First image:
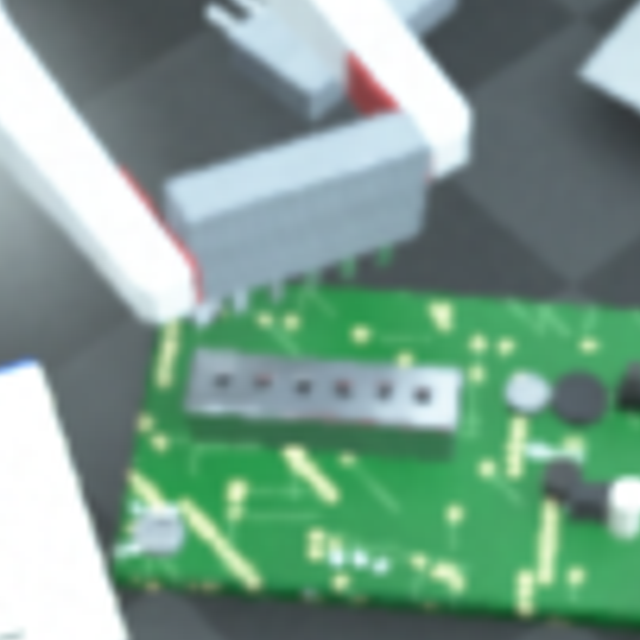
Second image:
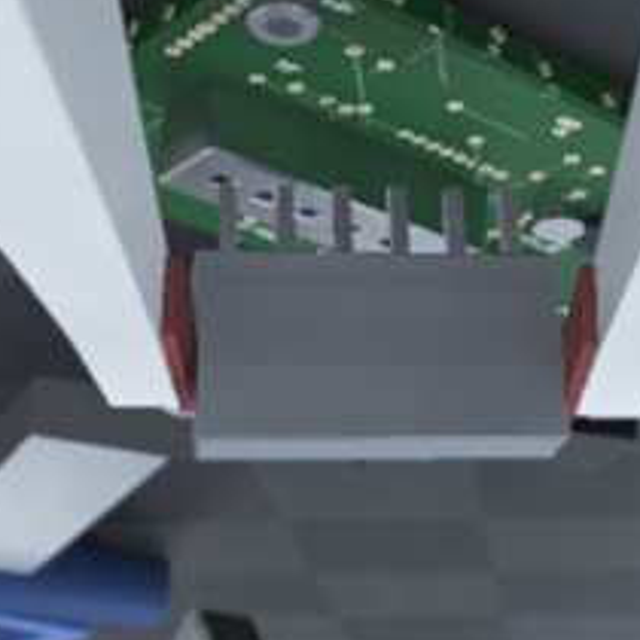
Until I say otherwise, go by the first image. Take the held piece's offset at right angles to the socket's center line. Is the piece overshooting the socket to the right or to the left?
left
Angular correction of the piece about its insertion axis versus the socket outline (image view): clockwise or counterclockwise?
clockwise
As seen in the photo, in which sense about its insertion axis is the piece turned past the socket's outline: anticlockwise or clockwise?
anticlockwise
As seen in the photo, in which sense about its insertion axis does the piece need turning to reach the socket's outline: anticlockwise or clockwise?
clockwise
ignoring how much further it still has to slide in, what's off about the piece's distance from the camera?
it's too far
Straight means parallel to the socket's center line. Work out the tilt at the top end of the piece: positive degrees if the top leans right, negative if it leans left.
+5°
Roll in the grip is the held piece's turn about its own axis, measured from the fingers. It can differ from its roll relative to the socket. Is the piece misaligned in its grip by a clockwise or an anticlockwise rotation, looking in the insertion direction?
Clockwise
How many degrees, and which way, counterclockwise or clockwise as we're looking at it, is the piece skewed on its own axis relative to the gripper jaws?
9 degrees clockwise
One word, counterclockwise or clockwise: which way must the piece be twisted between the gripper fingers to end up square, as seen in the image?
counterclockwise
